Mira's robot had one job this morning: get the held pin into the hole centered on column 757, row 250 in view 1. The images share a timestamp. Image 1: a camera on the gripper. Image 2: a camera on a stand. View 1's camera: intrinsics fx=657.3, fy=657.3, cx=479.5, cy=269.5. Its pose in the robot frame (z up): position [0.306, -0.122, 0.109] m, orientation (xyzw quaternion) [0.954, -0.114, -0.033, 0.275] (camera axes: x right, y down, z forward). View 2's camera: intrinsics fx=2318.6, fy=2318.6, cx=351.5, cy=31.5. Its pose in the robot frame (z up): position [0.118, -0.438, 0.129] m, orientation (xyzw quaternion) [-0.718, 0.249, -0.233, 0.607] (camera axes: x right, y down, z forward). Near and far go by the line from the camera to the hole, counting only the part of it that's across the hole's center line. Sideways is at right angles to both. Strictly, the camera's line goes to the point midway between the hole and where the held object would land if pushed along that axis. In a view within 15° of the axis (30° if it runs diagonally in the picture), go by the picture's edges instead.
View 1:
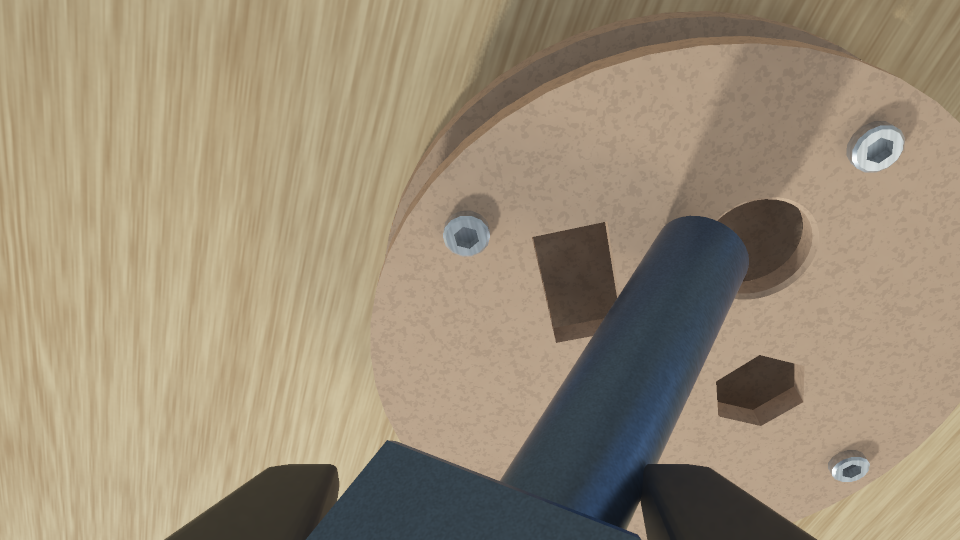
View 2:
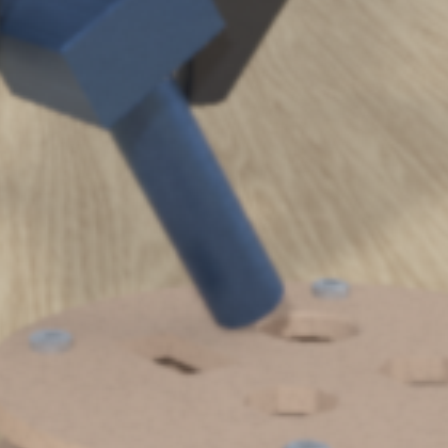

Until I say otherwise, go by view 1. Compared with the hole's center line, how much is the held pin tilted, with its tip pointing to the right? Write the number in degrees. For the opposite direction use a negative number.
32
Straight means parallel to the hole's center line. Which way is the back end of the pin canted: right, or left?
It's canted left.
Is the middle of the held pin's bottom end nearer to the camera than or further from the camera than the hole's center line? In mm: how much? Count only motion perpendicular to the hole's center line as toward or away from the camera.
7.2 mm nearer
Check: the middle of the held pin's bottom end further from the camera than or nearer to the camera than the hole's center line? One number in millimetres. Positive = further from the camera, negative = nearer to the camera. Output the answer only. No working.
-7.2
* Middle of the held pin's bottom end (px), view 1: [701, 254]
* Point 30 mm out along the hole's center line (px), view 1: [866, 405]
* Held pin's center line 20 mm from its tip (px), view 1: [643, 358]
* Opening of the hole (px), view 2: [309, 326]
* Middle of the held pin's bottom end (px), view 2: [248, 300]
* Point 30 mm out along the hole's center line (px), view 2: [315, 131]
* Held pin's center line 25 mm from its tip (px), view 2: [180, 176]
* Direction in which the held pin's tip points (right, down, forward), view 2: [0.37, 0.77, 0.52]
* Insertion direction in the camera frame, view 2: [-0.03, 0.99, 0.15]
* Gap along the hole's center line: 4.4 mm
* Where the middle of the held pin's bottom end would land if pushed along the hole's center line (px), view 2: [247, 329]
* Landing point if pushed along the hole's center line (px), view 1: [691, 237]
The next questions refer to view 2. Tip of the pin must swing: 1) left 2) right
1
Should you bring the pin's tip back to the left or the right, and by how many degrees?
The left, 24°
